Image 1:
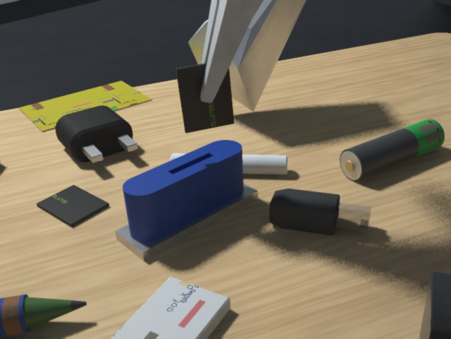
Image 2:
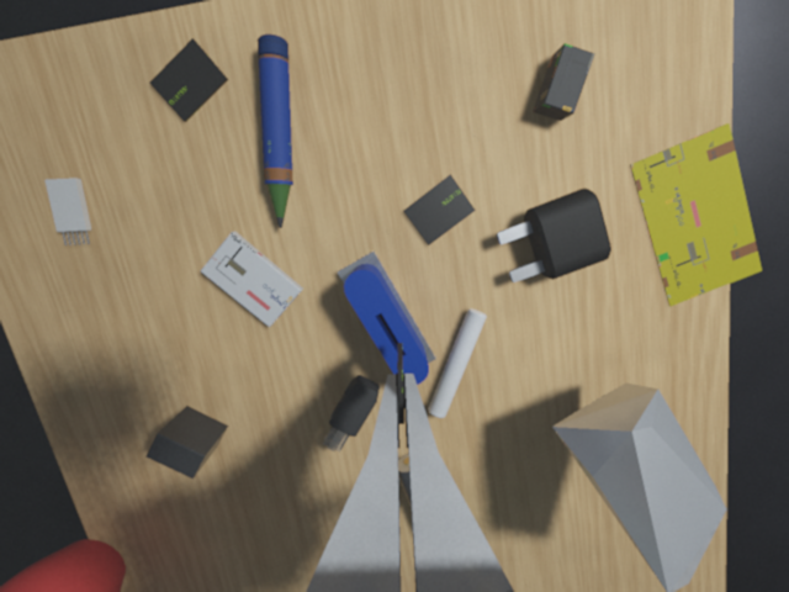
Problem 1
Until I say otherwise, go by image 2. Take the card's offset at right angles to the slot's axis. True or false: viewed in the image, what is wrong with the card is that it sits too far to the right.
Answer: True

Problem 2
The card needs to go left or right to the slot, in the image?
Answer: Left

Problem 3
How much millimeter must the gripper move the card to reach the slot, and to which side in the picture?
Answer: 4.5 mm to the left

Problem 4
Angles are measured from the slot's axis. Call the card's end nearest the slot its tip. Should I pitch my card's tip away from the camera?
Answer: No.

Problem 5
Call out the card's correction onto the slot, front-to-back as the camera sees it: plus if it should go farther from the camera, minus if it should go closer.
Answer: -10.9 mm

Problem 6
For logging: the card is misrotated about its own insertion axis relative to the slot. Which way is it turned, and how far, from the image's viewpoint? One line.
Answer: clockwise 28 degrees
